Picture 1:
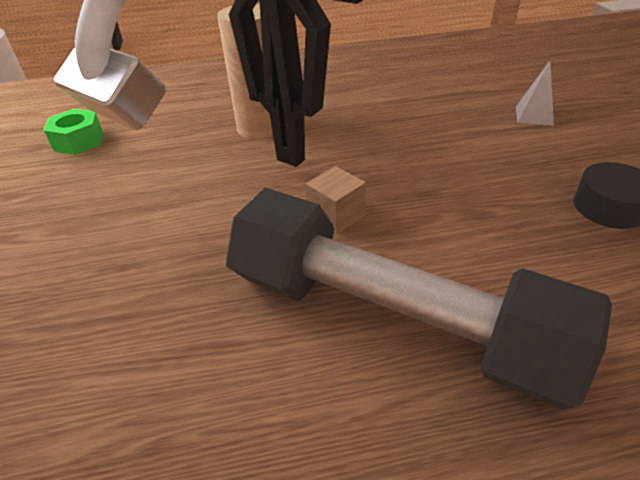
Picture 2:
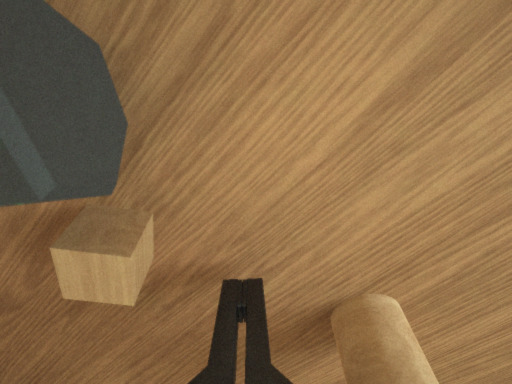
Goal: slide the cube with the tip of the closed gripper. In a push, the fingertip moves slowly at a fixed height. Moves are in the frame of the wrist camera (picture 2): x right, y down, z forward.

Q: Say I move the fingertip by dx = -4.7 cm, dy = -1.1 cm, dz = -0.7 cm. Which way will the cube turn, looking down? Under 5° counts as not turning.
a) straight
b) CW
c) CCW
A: b

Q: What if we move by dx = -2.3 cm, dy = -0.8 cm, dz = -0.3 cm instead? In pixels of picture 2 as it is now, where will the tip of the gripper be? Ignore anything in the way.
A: (192, 271)

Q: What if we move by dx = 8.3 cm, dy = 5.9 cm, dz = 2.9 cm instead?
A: (392, 374)

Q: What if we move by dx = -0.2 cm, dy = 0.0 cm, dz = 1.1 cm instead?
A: (240, 280)

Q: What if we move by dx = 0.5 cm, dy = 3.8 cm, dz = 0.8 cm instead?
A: (255, 359)
